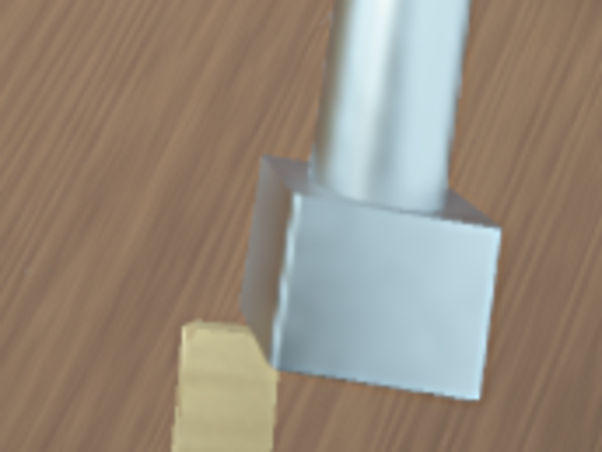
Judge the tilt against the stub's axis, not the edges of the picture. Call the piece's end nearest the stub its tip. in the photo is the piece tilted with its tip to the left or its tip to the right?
left
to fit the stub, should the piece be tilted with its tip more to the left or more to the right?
right
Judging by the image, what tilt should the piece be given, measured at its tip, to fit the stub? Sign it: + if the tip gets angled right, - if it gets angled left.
4.1°
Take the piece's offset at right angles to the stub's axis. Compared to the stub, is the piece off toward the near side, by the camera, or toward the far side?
Toward the near side, 2.7 mm.
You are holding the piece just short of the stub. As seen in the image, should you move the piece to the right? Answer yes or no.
No
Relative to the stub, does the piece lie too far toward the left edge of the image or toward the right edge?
It lies too far toward the right edge.
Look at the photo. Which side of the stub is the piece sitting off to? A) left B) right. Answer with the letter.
B
